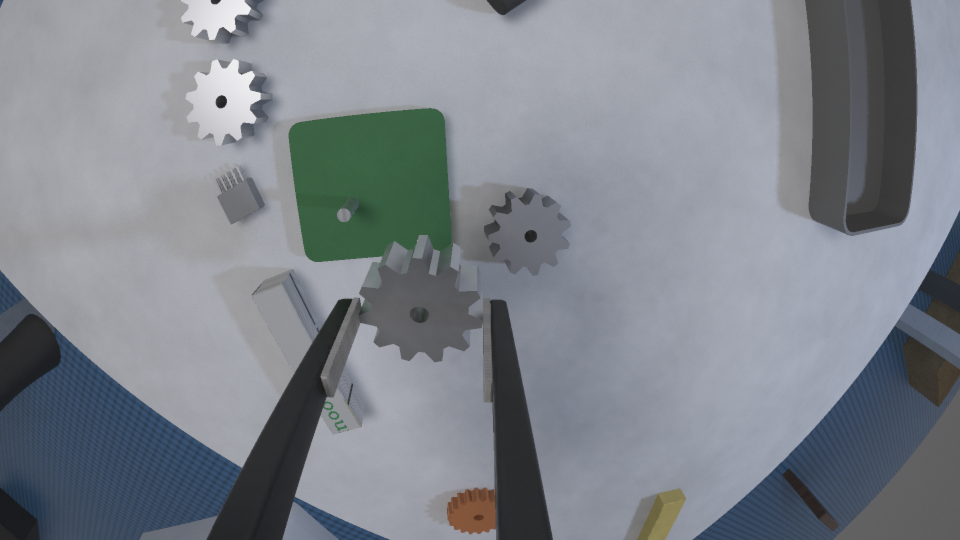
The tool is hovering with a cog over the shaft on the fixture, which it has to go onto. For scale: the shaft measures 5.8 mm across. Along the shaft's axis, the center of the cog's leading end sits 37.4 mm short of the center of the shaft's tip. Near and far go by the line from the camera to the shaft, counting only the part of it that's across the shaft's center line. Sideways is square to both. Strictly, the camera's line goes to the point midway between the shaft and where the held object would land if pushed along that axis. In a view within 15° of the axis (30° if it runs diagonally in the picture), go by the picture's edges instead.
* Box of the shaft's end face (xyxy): [337, 208, 350, 222]
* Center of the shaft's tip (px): [343, 215]
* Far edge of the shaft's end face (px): [342, 221]
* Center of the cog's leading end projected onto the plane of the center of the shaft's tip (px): [424, 253]
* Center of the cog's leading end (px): [424, 288]
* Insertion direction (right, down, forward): [-0.12, -0.35, 0.93]
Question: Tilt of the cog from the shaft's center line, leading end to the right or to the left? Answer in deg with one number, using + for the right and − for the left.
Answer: +3.3
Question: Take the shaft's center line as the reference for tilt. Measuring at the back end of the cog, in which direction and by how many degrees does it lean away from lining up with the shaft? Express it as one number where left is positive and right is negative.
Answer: +3.3°
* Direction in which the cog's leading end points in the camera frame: [0.00, -0.49, 0.87]
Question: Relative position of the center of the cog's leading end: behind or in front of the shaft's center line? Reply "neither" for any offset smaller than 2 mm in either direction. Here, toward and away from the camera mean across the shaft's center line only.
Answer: Behind
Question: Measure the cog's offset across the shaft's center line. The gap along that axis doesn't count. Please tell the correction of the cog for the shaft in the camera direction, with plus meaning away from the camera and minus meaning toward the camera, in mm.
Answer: -5.0 mm
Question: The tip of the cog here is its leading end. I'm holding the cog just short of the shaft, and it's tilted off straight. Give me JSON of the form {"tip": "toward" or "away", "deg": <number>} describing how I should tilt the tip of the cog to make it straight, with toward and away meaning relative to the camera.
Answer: {"tip": "away", "deg": 10.4}
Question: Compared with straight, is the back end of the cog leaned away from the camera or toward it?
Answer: Away from the camera
